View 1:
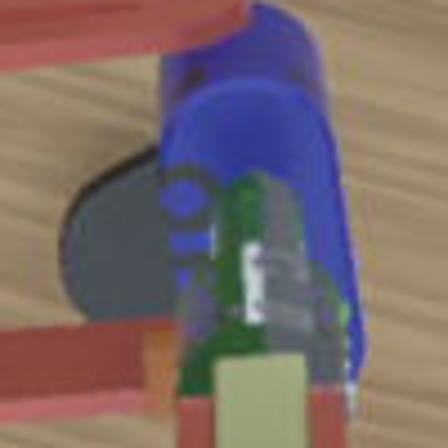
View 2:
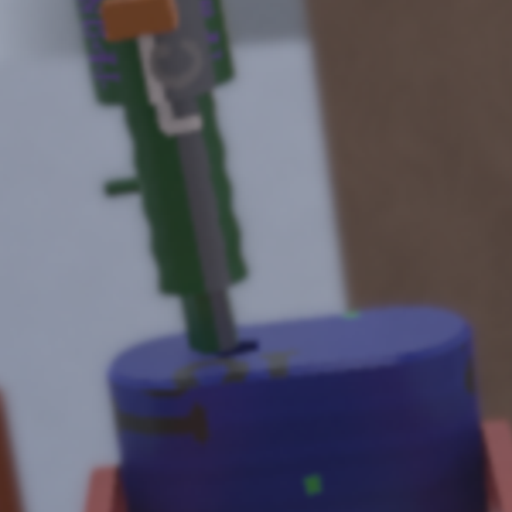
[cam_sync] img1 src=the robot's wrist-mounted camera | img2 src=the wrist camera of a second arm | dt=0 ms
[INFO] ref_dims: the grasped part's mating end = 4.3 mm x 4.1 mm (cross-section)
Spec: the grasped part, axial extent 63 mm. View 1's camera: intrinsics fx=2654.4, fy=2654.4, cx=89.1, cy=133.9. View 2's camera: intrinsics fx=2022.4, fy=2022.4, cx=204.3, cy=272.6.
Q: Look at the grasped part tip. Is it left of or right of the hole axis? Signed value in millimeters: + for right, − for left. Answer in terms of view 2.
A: -1.4

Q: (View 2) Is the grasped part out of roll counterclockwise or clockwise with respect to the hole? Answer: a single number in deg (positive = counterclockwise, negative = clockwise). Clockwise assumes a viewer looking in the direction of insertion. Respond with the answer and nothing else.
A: -3.1

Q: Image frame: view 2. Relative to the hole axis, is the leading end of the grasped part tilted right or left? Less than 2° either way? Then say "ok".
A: right
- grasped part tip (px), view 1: (255, 193)
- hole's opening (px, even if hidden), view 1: (255, 208)
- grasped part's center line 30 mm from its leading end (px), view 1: (262, 375)
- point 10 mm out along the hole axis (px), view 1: (261, 270)
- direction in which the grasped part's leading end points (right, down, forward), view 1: [0.04, -0.38, 0.93]
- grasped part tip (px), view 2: (216, 346)
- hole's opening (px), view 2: (233, 347)
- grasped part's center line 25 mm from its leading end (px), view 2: (158, 48)
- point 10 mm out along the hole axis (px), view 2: (217, 230)
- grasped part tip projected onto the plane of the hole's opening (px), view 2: (216, 349)
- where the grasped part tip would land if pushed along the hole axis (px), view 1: (255, 192)
